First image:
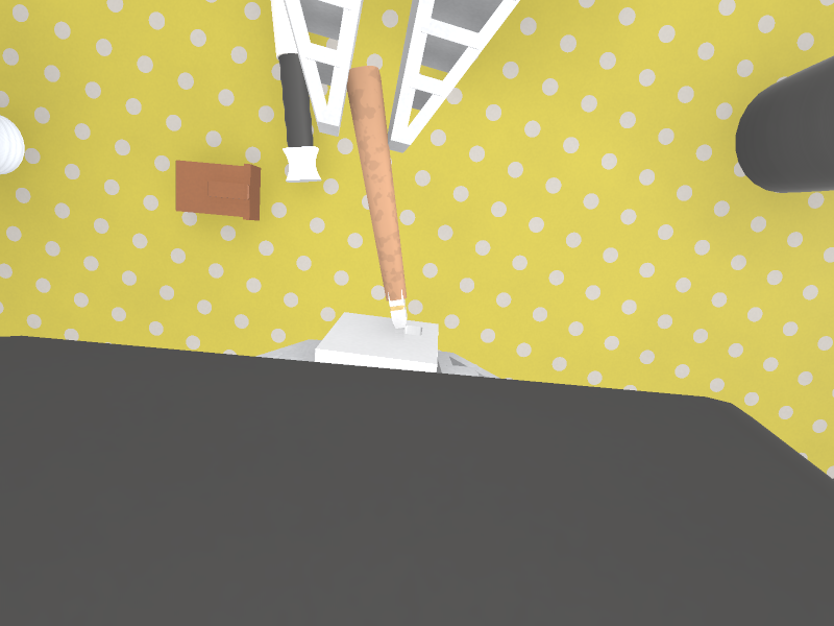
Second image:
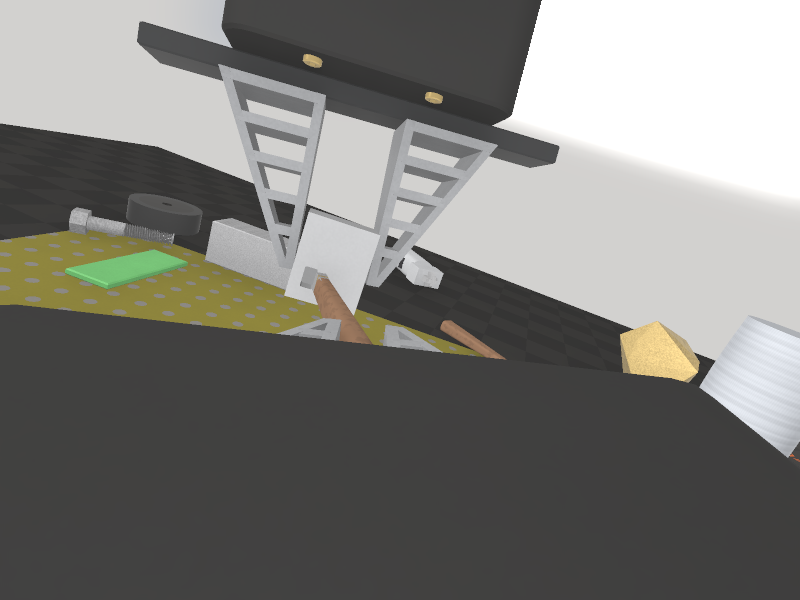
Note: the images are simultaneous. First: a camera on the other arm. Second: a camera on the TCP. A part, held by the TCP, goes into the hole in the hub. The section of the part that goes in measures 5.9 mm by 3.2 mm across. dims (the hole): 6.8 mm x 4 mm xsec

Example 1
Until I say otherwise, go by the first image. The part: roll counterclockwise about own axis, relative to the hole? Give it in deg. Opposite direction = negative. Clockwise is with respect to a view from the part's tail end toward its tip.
+2
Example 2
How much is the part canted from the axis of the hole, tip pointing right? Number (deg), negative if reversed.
+15
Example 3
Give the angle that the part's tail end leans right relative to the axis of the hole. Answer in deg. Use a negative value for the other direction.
-15
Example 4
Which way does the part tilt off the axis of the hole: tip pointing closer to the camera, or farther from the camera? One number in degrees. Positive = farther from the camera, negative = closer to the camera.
-8
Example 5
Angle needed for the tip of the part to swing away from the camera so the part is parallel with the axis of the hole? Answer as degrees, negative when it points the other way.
+8
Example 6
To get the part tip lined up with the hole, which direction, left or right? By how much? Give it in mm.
2.8 mm right
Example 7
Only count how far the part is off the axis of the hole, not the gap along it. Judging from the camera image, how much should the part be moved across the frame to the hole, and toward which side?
2.8 mm toward the right
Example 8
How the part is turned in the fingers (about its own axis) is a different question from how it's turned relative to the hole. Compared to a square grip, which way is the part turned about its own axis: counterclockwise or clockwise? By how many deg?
12 deg clockwise
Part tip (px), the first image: (400,326)
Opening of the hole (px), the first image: (413,330)
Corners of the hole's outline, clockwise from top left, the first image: (405,325), (422,327), (421,335), (403,333)
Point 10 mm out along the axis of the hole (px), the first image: (418,287)
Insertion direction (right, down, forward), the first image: [-0.12, 0.96, 0.26]
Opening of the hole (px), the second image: (308,277)
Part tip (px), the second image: (317,279)
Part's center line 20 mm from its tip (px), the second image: (332,308)
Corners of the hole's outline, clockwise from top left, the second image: (305,265), (318,269), (311,289), (299,286)
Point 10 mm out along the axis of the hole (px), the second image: (307,285)
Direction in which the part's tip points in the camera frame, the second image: [-0.35, -0.44, 0.83]
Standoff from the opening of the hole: 0.7 mm
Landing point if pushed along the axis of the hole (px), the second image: (317,278)
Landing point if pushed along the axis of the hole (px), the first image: (400,329)
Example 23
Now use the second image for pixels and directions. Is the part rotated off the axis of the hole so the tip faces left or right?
Left
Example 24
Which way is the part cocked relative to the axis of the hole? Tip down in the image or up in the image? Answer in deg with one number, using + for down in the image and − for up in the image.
-12
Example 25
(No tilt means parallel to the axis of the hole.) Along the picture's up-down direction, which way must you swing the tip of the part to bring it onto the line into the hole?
Downward
